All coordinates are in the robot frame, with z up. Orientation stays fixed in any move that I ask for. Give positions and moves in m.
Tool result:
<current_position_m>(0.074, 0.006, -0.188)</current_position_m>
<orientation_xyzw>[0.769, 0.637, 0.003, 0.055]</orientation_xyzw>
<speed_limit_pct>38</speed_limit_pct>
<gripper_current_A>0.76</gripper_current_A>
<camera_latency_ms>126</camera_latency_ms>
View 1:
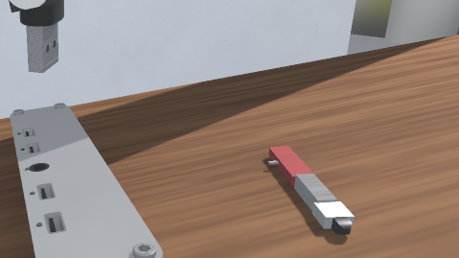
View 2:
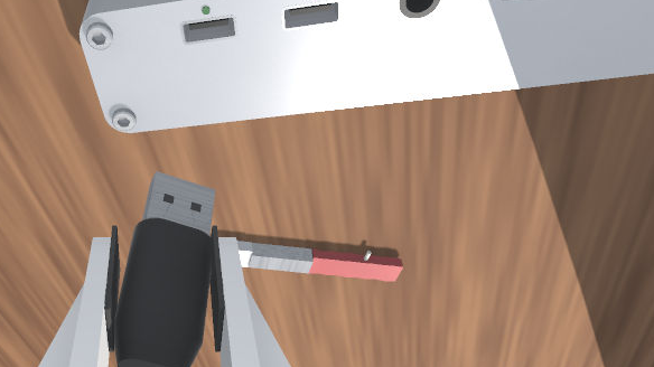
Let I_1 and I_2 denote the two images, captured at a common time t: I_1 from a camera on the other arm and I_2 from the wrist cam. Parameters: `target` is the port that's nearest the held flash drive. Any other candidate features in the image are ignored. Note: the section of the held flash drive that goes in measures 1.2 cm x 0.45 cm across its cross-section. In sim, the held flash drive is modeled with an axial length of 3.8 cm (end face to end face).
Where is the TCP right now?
(0.074, 0.006, -0.188)

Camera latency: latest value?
126 ms

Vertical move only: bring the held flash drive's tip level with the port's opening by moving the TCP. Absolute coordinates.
(0.074, 0.006, -0.241)
